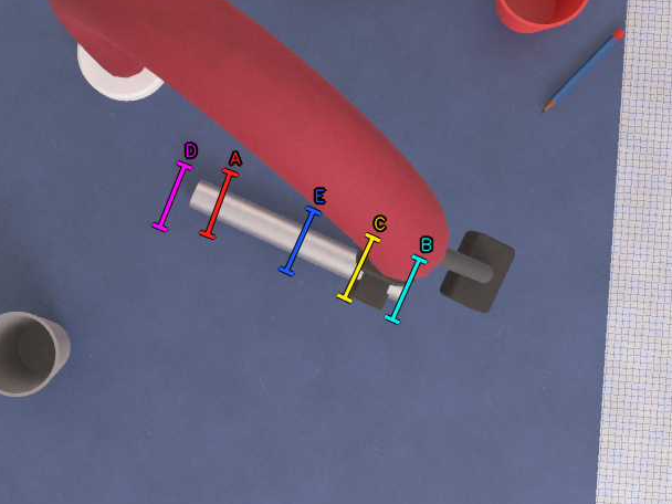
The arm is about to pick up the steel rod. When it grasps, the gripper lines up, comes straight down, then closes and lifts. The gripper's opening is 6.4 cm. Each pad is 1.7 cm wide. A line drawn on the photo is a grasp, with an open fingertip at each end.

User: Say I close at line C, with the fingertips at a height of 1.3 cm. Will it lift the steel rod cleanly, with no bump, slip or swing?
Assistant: No.
